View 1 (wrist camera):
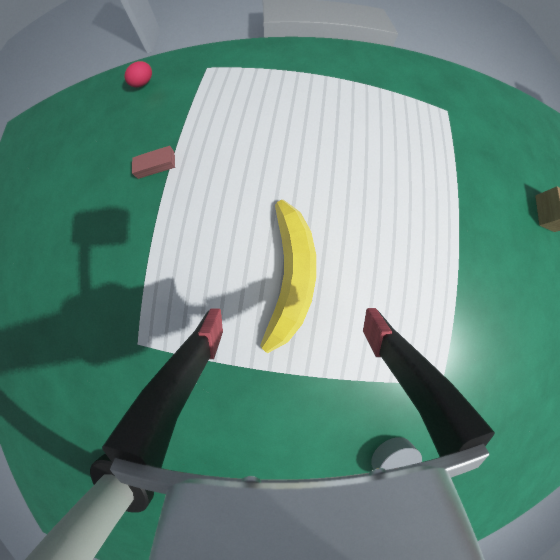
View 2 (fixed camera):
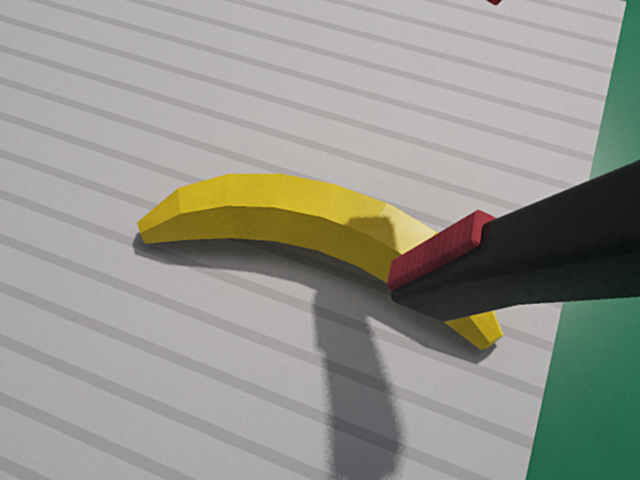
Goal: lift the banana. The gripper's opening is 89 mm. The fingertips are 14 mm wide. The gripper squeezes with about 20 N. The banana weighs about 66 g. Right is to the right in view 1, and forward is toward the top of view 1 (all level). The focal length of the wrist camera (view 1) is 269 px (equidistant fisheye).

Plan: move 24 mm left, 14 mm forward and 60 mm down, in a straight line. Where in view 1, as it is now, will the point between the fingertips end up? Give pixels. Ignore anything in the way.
(261, 298)

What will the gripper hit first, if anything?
Nothing
